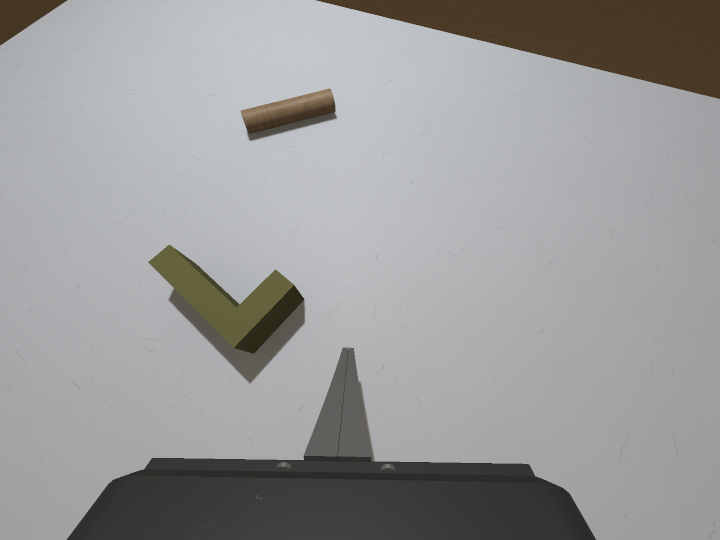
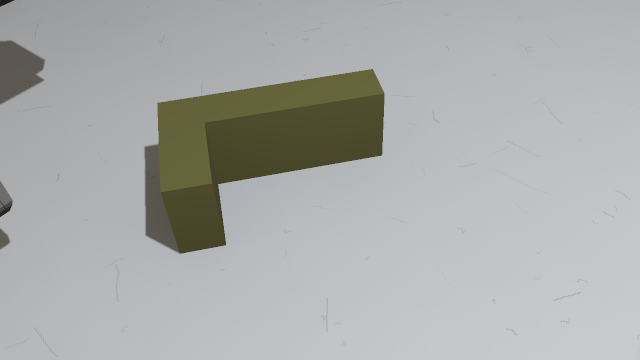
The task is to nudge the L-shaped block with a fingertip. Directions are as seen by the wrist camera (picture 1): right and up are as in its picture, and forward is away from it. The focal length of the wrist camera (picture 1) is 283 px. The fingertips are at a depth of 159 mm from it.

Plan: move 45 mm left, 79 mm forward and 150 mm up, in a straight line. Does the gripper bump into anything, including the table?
No
